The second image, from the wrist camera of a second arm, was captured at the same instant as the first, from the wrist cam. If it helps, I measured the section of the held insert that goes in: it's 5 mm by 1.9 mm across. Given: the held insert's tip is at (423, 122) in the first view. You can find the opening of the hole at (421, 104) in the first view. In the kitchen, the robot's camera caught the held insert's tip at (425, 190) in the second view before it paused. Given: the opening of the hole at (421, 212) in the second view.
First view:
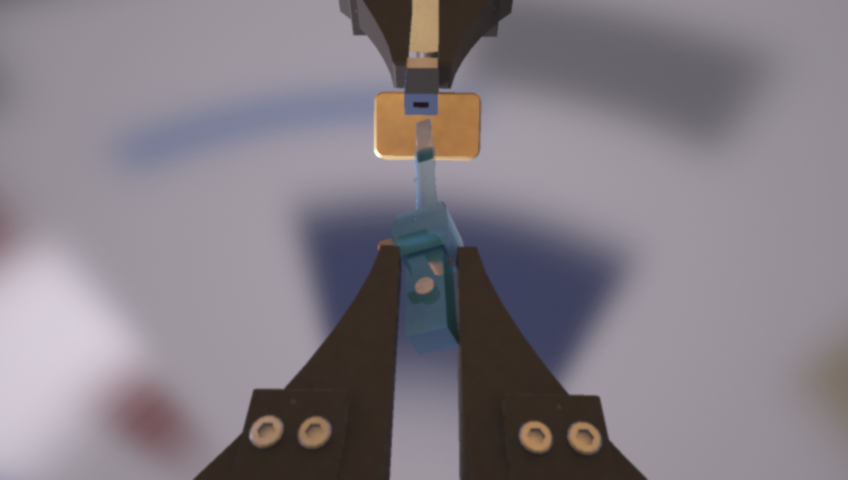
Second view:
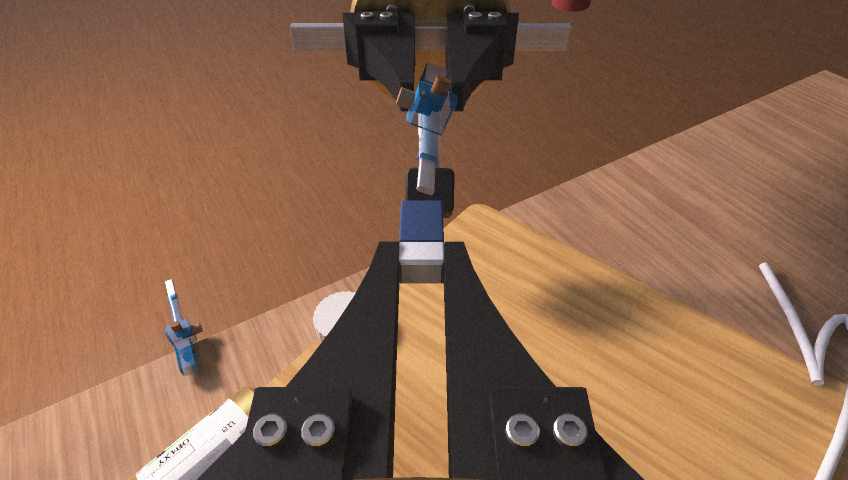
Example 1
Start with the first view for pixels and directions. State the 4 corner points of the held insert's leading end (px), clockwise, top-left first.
(415, 122), (429, 118), (432, 122), (417, 127)
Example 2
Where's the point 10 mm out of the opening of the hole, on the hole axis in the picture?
(420, 122)
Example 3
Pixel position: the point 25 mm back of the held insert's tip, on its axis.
(425, 173)
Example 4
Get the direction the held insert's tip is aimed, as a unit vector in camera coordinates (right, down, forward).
[-0.02, -0.73, 0.68]
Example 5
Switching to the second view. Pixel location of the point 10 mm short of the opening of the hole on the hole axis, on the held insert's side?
(421, 190)
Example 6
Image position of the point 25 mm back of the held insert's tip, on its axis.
(428, 145)
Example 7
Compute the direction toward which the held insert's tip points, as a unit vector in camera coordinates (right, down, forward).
[-0.05, 0.64, -0.76]
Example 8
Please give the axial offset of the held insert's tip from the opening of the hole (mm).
8.0 mm
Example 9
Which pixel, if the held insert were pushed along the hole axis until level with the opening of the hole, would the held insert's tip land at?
(425, 207)
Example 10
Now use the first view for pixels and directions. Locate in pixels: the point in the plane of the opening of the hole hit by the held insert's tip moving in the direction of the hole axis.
(424, 108)
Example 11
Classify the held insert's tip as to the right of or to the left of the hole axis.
Right
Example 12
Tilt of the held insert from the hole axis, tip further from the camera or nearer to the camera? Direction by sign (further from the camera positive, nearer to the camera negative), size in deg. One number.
0.9
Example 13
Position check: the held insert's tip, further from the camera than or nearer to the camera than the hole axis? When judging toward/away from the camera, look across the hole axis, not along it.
Further
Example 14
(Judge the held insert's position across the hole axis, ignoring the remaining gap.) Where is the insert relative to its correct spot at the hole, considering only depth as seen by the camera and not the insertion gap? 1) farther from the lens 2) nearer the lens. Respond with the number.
1
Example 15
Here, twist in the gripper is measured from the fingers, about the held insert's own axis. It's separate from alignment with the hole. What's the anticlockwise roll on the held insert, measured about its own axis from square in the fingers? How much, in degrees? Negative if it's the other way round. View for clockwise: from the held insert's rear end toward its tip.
20.9
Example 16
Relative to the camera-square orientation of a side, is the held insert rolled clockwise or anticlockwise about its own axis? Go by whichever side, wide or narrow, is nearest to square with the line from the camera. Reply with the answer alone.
Anticlockwise
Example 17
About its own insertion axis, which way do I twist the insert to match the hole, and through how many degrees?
Clockwise, through 20.9 degrees.
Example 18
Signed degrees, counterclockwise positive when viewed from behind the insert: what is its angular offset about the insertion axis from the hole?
+20.9
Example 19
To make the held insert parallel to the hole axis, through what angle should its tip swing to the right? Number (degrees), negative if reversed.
2.6
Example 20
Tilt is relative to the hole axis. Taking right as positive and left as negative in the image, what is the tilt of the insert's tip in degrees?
-2.6°
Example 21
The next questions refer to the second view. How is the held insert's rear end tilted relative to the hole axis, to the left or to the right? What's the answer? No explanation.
Right
